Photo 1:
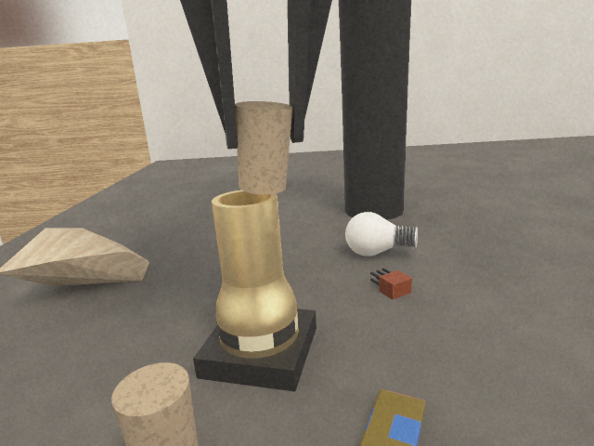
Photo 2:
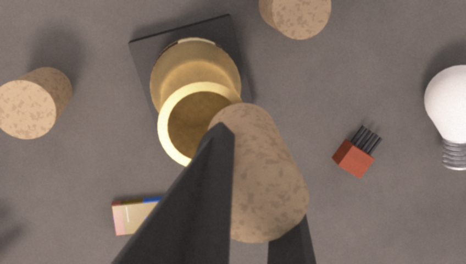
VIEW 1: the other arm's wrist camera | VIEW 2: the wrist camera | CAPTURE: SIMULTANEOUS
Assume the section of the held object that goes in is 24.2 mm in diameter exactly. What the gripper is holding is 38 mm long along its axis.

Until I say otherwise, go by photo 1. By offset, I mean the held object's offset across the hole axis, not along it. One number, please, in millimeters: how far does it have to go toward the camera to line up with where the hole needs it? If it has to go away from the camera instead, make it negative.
+9 mm
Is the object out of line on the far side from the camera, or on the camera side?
On the far side from the camera, 9 mm.
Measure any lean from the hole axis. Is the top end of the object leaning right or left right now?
Right
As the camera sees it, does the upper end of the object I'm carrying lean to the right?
Yes
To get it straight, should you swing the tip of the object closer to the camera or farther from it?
closer
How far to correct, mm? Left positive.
9 mm
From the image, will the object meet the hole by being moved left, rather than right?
Yes
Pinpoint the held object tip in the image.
(262, 186)
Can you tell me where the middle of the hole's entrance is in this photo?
(244, 197)
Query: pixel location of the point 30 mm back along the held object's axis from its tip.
(263, 123)
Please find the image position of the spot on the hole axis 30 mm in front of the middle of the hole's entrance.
(237, 132)
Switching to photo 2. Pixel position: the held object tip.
(241, 134)
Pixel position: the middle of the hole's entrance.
(204, 127)
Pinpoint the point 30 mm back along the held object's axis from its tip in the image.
(254, 185)
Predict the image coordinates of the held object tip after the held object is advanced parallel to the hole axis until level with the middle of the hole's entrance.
(240, 132)
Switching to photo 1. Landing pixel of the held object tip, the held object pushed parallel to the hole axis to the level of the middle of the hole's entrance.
(262, 191)
